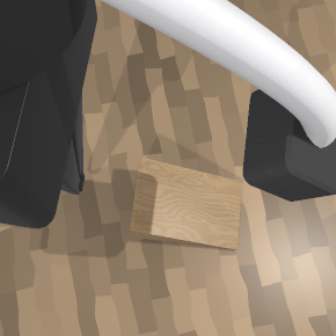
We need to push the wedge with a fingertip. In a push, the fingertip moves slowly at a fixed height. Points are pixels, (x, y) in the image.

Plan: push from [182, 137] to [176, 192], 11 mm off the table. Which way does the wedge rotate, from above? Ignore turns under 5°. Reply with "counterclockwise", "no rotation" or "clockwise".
no rotation
